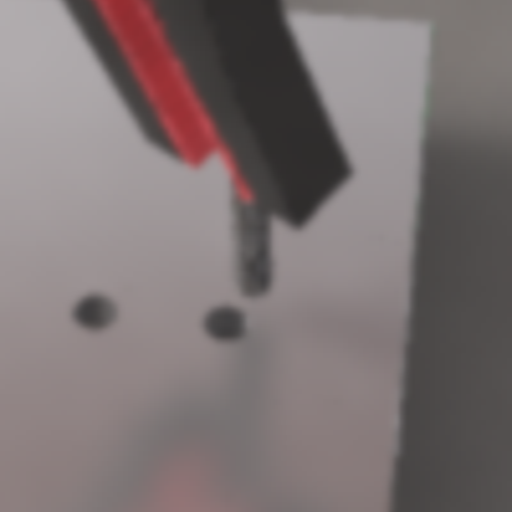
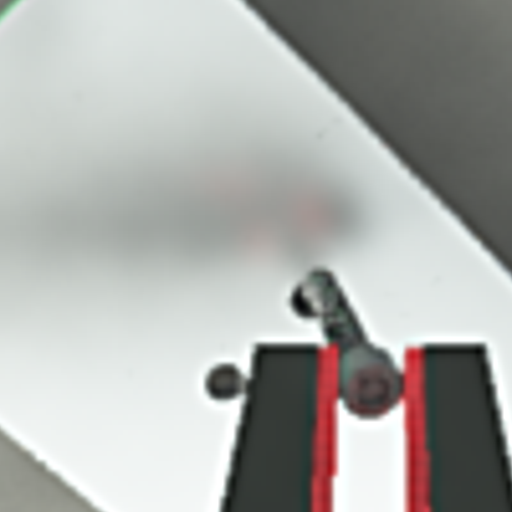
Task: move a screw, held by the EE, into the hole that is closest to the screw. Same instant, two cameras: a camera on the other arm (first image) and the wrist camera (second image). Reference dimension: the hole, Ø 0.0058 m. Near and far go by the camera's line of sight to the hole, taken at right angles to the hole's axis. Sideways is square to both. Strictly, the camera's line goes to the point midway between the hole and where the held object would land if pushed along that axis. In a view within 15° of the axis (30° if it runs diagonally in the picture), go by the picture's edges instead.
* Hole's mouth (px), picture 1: (226, 323)
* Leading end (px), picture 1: (252, 284)
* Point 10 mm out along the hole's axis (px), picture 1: (226, 269)
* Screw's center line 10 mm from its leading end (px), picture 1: (251, 230)
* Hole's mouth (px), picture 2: (310, 300)
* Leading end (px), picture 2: (319, 284)
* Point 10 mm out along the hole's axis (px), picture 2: (324, 327)
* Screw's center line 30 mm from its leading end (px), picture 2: (369, 384)
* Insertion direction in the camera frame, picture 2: [-0.23, -0.24, 0.94]
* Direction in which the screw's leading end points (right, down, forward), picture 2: [-0.23, -0.27, 0.94]
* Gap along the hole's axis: 4.6 mm
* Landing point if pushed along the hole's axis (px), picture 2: (312, 272)
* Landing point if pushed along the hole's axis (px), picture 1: (252, 308)
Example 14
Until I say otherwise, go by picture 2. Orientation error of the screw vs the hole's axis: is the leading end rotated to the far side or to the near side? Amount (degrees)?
Near side, 2°
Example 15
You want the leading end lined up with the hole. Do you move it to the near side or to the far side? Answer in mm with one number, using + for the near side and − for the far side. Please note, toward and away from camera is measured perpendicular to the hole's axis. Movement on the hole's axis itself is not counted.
-3.4
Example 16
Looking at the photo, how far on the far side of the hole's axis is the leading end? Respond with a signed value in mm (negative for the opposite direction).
-3.4
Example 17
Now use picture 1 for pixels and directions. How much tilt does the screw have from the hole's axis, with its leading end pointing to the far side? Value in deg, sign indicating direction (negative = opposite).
+1
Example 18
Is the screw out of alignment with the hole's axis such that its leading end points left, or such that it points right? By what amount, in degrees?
Right, 2°
